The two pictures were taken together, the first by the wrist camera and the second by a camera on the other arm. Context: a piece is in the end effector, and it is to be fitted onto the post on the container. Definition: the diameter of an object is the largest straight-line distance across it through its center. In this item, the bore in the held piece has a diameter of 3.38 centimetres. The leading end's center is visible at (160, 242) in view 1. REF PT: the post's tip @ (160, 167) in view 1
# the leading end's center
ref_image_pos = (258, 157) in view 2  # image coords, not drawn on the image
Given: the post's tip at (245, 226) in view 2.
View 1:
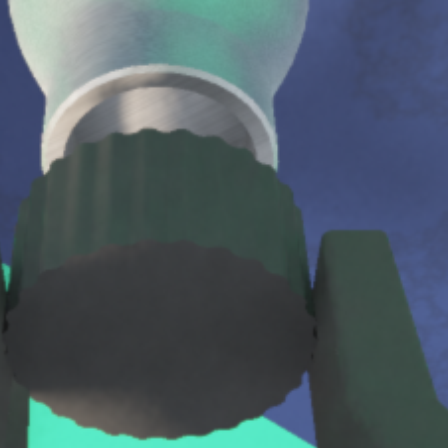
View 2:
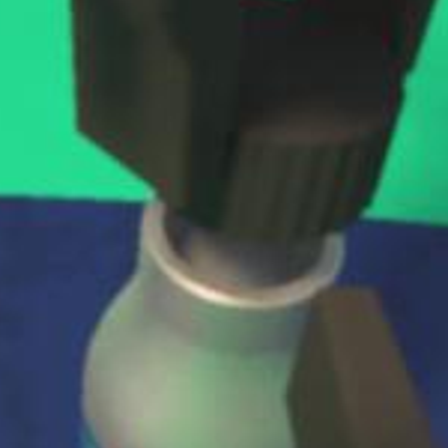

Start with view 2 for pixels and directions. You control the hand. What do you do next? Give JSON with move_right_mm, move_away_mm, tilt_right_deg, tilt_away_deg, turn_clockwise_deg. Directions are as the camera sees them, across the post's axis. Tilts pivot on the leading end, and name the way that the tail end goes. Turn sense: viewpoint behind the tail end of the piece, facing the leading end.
{"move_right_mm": 0.1, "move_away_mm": -0.1, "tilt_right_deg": 0, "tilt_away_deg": 0, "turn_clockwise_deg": 0}
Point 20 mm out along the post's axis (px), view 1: (160, 270)
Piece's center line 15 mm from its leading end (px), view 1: (161, 329)
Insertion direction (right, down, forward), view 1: [-0.03, -0.78, 0.62]
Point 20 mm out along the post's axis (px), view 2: (263, 133)
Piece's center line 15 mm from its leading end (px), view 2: (272, 79)
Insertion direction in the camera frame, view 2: [-0.02, 0.56, 0.83]
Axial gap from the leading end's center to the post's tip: 15.1 mm
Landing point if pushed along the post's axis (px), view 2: (244, 226)
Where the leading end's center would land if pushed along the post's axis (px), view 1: (160, 166)
